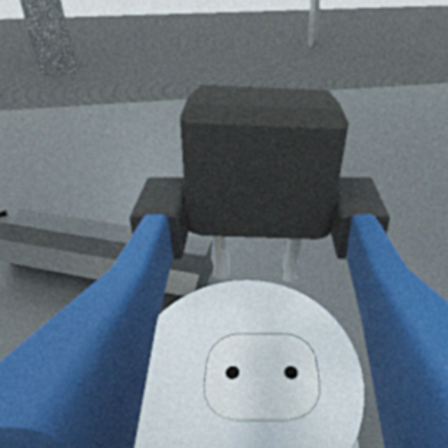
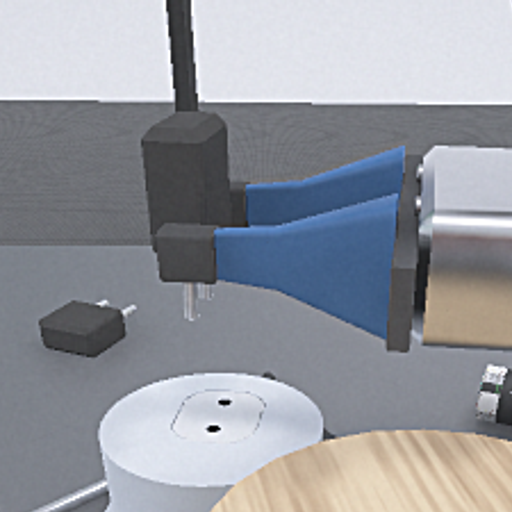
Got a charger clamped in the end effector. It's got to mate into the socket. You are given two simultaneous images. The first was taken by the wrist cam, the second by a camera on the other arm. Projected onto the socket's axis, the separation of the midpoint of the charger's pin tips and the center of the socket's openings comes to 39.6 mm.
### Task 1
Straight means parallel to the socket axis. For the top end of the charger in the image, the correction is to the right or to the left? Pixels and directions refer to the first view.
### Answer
left
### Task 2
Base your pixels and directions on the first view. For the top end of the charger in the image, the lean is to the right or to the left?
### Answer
right
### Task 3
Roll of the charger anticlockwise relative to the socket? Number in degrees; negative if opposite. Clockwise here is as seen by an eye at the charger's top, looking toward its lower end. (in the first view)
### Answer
0
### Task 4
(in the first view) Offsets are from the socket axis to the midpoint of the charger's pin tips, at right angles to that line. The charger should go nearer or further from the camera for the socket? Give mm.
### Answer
Nearer, 3.6 mm.
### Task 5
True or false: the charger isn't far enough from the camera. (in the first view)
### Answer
False
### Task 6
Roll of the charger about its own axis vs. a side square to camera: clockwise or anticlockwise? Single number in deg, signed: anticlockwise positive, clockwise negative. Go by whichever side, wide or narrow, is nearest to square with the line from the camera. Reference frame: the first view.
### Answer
2
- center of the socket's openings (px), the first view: (261, 372)
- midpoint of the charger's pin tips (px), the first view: (255, 276)
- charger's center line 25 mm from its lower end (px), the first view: (259, 204)
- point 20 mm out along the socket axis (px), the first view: (262, 332)
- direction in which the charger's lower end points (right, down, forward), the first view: [-0.04, 0.86, 0.50]
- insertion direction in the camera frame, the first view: [0.00, 0.86, 0.50]
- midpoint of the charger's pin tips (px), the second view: (198, 307)
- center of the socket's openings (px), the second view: (219, 415)
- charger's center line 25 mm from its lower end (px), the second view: (193, 226)
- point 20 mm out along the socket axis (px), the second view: (215, 362)
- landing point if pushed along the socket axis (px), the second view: (208, 417)
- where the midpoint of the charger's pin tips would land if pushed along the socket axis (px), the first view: (256, 362)
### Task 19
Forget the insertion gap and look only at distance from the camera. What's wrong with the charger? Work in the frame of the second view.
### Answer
Too close to the camera.
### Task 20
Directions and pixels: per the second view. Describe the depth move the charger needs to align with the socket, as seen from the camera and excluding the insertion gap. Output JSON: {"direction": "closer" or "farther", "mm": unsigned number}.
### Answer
{"direction": "farther", "mm": 0.9}
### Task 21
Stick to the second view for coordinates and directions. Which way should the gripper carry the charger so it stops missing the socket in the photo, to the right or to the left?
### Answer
It should carry it to the right.
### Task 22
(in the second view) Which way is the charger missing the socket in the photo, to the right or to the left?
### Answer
It's missing it to the left.
